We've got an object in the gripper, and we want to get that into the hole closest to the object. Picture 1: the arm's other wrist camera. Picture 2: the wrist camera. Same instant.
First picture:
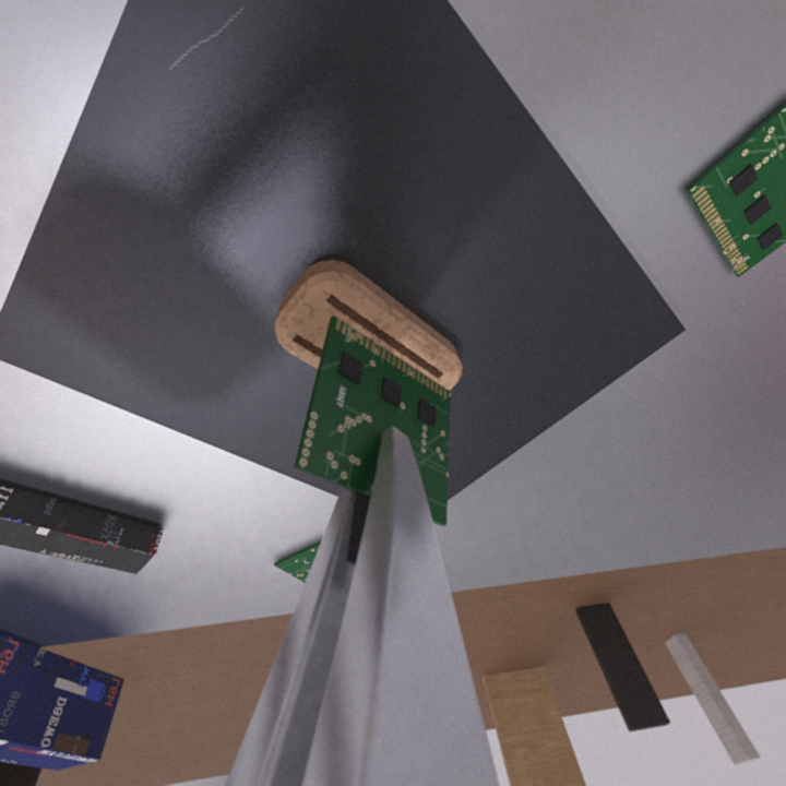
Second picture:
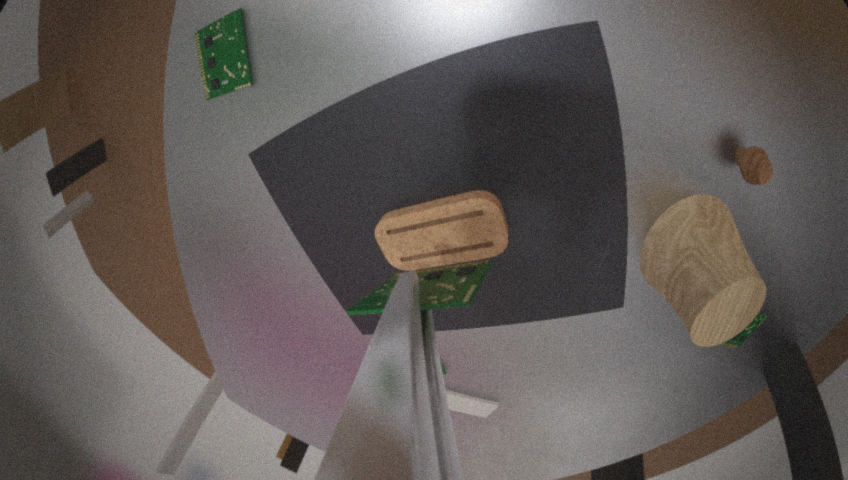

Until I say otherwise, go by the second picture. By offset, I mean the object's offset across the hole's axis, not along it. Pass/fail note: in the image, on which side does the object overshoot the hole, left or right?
Right

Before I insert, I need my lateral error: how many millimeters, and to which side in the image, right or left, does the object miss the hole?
0.9 mm, right

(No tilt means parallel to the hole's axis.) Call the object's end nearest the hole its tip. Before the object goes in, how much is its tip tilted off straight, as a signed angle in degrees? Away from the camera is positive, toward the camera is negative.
+18°

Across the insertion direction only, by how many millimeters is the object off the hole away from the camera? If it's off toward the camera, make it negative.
+0.8 mm

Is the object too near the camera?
No

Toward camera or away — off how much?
0.8 mm away from the camera.

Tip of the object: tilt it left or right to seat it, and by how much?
Left by 12°
